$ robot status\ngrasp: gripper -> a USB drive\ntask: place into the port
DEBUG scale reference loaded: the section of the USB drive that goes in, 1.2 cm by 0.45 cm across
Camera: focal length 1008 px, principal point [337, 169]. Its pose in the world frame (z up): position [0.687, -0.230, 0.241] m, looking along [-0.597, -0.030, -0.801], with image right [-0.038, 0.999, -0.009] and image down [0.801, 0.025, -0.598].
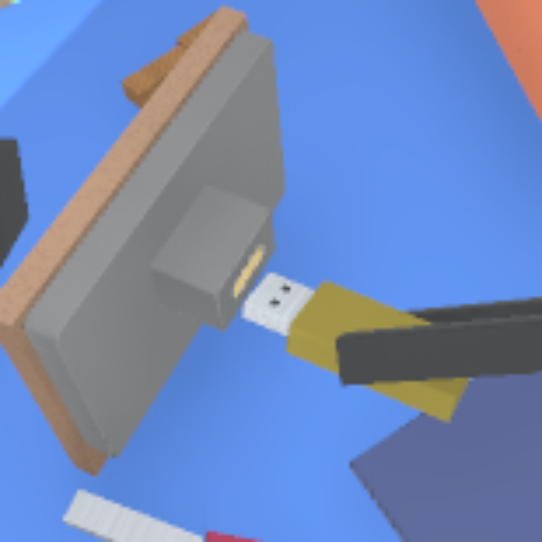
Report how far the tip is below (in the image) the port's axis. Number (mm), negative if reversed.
+3.9

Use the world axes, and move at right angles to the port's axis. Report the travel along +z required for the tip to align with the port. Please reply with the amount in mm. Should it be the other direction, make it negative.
+3.8

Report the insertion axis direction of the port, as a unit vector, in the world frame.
[-0.40, -0.92, 0.00]

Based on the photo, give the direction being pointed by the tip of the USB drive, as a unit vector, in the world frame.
[-0.40, -0.92, -0.01]

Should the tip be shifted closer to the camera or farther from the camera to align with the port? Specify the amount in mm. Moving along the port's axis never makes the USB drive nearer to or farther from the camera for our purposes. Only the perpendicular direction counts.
Hard to tell from this view: probably between 5.0 mm closer and 6.0 mm farther. A closer look or another angle would help.

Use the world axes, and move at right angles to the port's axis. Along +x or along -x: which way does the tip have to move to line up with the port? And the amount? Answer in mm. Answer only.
2.3 mm -x

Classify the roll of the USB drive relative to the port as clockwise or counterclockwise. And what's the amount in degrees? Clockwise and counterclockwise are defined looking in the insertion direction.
Hard to tell from this view: probably between 38° clockwise and 8° clockwise. I'd look again from closer, or from another side.

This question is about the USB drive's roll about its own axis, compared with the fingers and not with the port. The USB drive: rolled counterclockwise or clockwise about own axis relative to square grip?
counterclockwise
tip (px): [256, 293]
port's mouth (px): [248, 270]
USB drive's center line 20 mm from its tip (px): [338, 328]
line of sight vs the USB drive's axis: 73°
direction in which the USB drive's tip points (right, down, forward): [-0.90, -0.34, 0.27]
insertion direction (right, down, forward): [-0.90, -0.34, 0.27]
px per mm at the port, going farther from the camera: 1.4
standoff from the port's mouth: 3.0 mm
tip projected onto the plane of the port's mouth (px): [244, 288]
